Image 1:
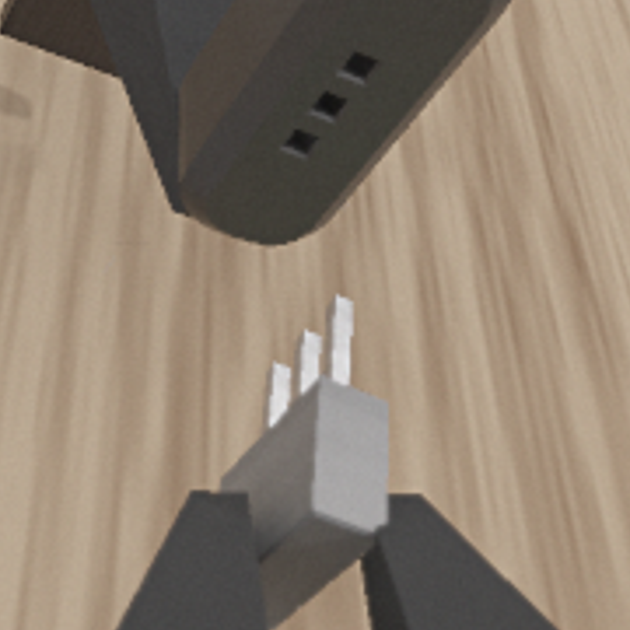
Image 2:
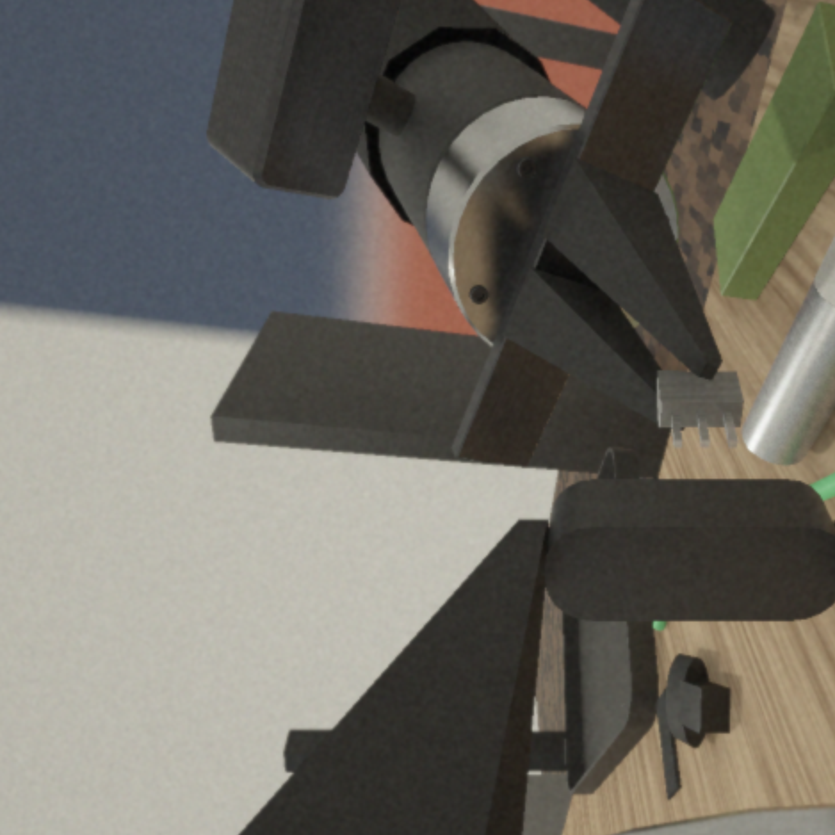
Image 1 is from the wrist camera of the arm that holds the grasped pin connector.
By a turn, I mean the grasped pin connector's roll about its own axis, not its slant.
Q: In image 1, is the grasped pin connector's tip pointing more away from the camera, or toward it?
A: Away
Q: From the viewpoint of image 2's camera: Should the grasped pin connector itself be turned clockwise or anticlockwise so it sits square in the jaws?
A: Clockwise
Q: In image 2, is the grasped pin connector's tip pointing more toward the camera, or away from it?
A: Toward
